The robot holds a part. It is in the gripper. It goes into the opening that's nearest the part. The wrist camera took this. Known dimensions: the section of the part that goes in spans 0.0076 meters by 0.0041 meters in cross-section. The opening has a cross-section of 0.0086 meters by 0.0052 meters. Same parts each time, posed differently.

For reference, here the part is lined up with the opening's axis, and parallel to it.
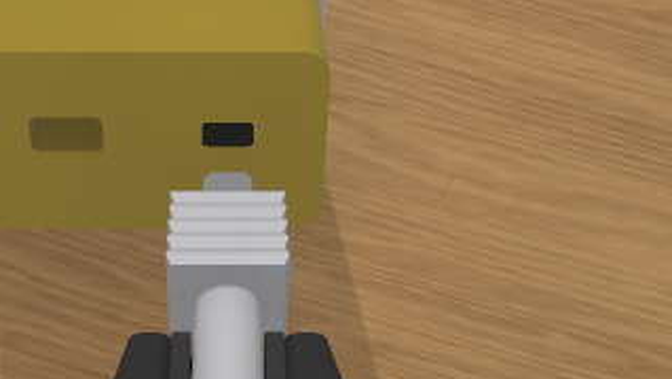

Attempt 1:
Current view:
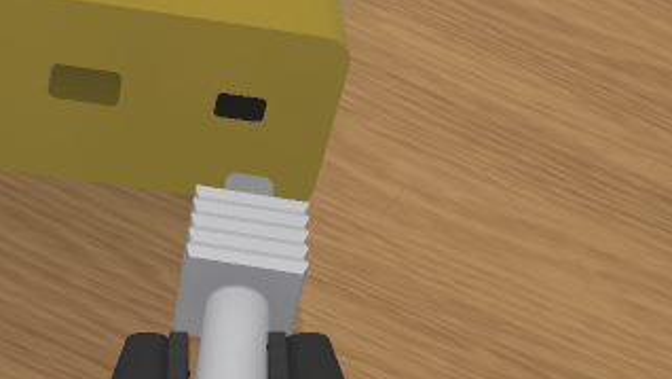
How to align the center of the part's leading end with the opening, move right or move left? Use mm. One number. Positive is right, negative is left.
-1

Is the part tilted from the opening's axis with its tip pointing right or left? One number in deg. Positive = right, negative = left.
4

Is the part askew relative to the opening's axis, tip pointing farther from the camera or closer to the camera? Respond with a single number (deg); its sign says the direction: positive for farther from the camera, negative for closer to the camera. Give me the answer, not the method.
1

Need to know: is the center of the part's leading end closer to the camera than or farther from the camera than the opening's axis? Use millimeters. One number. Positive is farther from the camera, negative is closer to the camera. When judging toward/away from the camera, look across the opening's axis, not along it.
1
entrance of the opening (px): (240,107)
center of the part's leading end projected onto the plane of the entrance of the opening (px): (248,110)

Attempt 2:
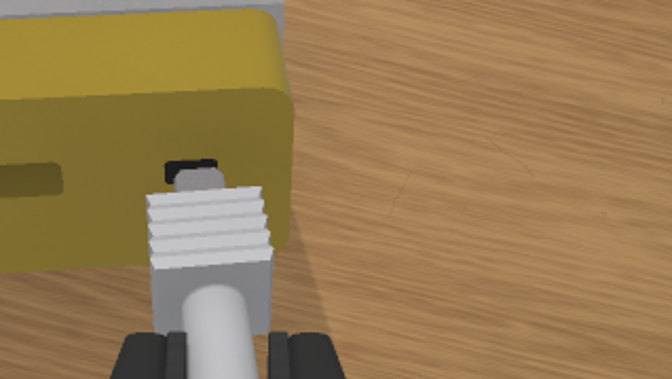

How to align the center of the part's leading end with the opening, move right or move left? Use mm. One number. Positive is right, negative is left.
-1

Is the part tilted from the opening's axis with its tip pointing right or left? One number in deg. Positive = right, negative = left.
-2

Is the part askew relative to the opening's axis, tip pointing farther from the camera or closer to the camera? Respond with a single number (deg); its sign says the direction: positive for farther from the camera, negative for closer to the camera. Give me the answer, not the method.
0

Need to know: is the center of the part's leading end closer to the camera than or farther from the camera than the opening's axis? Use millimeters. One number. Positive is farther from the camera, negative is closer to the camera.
-4
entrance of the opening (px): (191,171)
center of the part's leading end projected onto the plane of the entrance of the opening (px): (196,154)

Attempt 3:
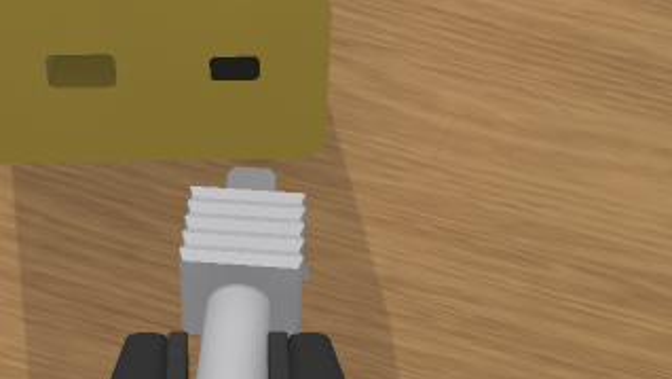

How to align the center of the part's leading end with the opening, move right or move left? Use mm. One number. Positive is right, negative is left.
-3

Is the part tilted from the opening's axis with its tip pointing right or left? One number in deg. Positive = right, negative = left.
5

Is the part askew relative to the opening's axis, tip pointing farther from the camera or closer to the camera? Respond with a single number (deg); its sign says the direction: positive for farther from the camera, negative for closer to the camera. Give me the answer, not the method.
0

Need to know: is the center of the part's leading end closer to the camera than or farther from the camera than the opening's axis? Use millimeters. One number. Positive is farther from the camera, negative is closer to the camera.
2
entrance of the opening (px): (234,68)
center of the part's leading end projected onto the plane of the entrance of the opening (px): (249,78)

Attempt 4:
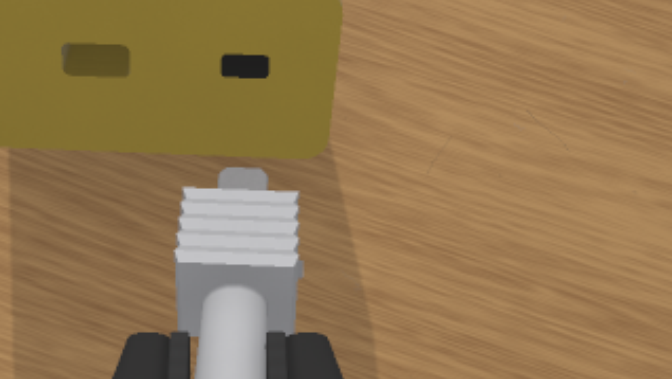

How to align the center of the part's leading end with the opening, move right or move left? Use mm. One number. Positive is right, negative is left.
0

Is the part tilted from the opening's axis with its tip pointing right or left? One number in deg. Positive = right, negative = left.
2

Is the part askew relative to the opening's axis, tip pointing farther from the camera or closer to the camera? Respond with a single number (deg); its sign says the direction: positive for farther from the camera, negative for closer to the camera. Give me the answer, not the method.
-1

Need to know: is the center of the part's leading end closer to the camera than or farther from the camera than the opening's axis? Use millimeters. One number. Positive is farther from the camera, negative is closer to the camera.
0
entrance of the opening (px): (245,66)
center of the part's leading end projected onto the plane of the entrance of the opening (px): (245,66)

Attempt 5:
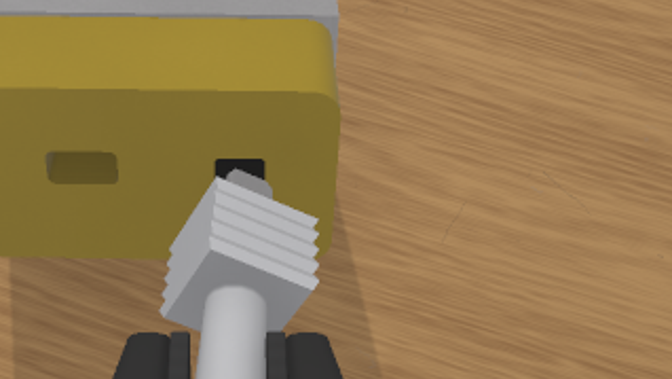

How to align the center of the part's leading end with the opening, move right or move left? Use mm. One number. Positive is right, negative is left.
-1

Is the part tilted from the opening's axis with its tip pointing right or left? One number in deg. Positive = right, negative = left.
3

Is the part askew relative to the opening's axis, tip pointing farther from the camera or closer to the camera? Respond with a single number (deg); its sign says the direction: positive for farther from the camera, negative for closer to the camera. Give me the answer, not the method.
0

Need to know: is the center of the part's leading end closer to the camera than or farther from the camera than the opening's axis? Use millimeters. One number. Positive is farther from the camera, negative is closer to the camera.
-7
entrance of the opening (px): (239,170)
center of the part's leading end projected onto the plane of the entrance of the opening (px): (247,138)
